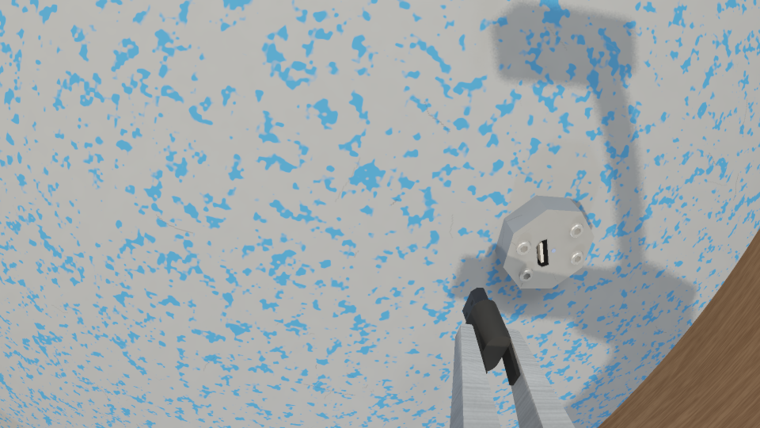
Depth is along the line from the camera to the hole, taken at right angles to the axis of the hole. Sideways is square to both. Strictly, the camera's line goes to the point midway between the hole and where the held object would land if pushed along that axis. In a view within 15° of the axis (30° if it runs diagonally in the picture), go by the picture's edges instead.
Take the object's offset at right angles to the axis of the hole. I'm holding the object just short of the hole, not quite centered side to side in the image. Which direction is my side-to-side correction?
Rightward.
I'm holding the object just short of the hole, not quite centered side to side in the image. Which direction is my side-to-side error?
Leftward.
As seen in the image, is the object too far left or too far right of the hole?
Too far left
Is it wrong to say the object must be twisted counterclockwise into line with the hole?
No
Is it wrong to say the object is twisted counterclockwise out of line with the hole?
Yes
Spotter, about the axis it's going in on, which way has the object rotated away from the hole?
Clockwise
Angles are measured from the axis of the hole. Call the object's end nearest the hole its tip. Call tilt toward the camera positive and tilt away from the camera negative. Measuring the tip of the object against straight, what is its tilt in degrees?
+3°
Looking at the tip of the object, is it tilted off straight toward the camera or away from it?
Toward
